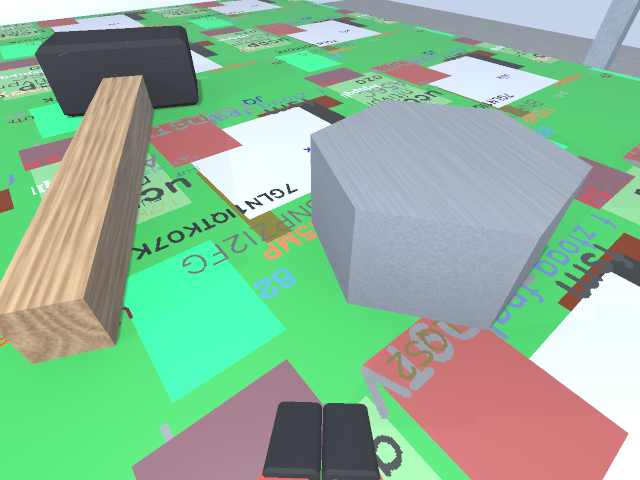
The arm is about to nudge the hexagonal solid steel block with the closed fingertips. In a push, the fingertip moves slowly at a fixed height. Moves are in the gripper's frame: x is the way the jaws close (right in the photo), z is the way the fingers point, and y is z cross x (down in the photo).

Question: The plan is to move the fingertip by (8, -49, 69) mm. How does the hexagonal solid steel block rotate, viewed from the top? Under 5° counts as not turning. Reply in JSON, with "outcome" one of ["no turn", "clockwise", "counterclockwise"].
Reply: {"outcome": "clockwise"}
